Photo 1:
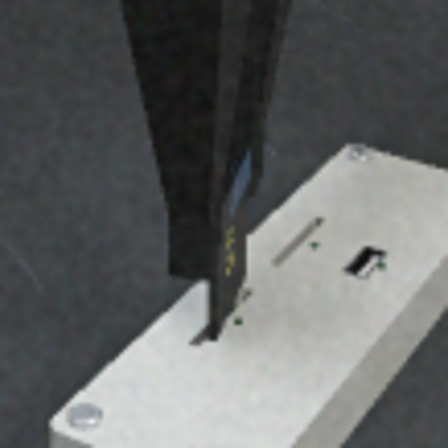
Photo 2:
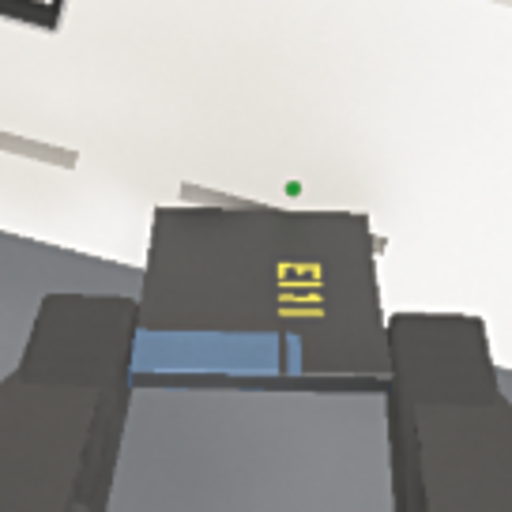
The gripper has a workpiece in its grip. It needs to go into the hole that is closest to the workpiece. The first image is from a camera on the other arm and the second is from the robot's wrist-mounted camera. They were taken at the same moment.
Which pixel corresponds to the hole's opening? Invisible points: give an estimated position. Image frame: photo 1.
(221, 316)
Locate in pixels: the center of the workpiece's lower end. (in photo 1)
(227, 308)
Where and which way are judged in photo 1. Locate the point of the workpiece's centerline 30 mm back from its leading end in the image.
(230, 187)
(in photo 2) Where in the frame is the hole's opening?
(283, 218)
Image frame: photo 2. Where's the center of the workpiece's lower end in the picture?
(261, 216)
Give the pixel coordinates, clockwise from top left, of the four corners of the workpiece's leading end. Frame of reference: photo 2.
(154, 205), (367, 211), (366, 228), (153, 222)
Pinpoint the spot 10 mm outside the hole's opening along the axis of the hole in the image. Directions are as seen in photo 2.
(280, 262)
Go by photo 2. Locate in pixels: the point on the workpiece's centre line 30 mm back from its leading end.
(261, 369)
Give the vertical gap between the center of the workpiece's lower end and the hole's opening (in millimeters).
0.7 mm
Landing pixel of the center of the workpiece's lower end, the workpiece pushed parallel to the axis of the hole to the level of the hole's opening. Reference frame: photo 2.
(261, 214)
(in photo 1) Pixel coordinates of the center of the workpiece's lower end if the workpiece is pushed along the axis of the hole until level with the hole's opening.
(227, 310)
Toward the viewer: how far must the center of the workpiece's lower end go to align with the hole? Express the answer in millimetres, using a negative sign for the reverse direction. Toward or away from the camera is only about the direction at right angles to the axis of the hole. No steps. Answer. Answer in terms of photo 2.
-0.4
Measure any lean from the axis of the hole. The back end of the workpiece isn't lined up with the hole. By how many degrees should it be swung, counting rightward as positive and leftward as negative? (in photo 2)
-2°
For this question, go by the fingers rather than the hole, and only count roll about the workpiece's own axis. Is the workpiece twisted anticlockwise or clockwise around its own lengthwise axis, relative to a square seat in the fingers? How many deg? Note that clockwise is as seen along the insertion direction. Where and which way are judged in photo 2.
0°
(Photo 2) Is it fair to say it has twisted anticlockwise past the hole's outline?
Yes
